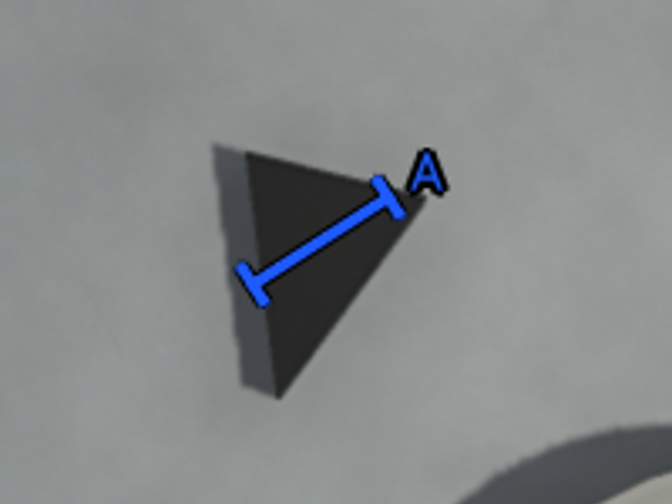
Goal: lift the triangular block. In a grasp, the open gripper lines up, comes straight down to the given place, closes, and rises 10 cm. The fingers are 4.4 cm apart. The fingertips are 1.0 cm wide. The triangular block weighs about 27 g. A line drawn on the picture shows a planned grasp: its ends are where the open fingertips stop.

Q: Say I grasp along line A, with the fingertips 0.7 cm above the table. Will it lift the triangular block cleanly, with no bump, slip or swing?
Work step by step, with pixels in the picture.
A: Open fingertips: (252, 284) and (388, 197)
Way in: a finger hits the triangular block at (400, 207).
Answer: No.
